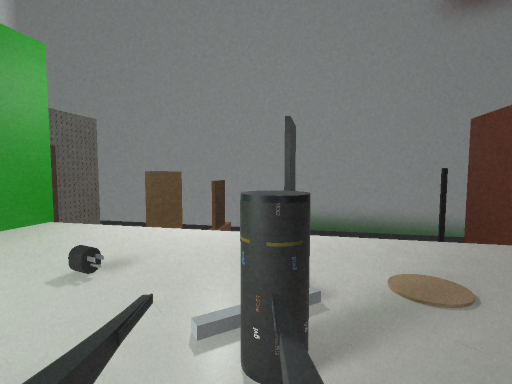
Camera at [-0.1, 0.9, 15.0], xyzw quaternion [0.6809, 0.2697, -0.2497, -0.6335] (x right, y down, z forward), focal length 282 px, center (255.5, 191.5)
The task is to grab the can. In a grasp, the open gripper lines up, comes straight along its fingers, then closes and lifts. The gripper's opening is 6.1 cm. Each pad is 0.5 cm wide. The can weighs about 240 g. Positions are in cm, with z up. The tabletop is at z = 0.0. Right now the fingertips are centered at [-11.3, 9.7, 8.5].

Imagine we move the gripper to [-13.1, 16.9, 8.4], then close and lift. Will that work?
Yes.
